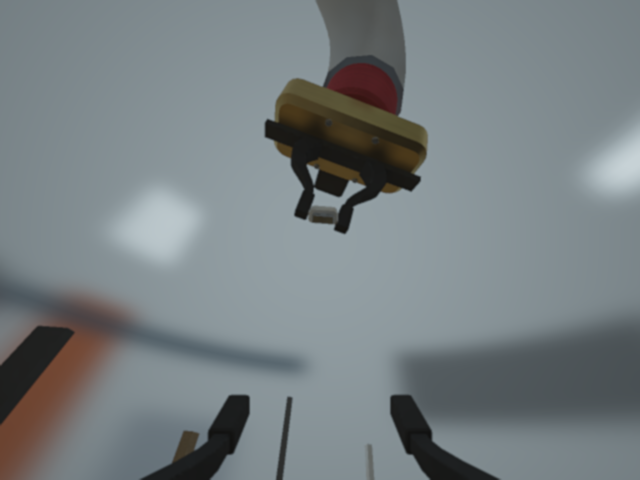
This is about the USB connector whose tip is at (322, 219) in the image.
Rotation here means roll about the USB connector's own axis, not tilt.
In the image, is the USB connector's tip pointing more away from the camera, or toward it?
Toward

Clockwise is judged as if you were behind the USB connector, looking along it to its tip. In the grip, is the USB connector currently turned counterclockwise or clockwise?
Clockwise

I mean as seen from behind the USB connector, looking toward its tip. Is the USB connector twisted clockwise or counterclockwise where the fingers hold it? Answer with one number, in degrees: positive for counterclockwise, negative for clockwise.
-15.6

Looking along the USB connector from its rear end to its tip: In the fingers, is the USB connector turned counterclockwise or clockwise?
Clockwise
